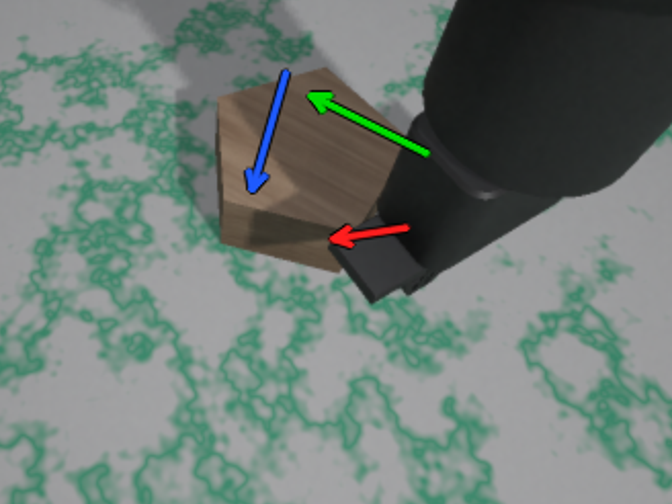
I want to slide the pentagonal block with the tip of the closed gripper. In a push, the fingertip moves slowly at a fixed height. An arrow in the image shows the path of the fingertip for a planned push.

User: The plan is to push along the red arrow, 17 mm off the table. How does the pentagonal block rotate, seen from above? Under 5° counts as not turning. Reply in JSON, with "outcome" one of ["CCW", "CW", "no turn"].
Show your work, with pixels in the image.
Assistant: The push goes from [406, 227] to [333, 238].
In the image, it goes mostly left.
The center of mass is at [301, 168].
The push's line passes below the center of mass.
Pushing left, below the center of mass, turns it clockwise.
Answer: {"outcome": "CW"}
